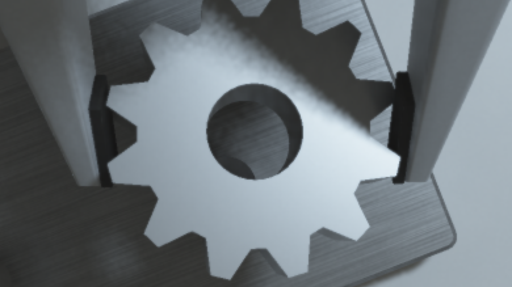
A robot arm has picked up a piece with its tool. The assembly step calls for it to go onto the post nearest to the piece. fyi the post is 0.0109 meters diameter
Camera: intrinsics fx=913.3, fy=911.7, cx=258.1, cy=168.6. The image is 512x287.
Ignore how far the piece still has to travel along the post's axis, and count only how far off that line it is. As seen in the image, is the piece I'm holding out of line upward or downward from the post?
upward
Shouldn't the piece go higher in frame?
No
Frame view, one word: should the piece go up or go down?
down
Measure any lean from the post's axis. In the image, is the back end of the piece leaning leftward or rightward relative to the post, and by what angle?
Rightward, 5°
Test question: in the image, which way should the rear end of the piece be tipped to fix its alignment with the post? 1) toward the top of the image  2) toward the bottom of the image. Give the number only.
2
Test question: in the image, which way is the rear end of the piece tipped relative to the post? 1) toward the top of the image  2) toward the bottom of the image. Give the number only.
1
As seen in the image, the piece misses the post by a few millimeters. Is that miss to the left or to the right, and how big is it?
To the right, 4 mm
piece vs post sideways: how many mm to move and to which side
4 mm, left
